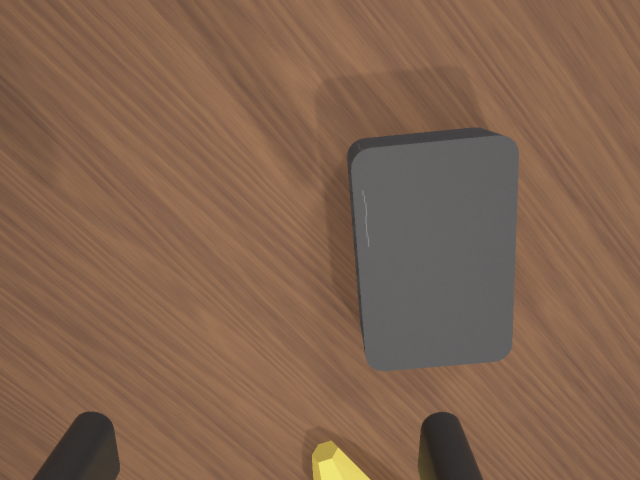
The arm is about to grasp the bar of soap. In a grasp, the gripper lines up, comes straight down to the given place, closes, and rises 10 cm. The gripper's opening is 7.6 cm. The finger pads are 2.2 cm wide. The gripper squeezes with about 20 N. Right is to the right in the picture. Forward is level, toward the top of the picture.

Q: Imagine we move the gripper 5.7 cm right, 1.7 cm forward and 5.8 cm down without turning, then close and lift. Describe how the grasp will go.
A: It's held firmly, and lifts cleanly.

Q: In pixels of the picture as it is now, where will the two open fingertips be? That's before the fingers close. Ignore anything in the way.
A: (336, 286) and (550, 287)
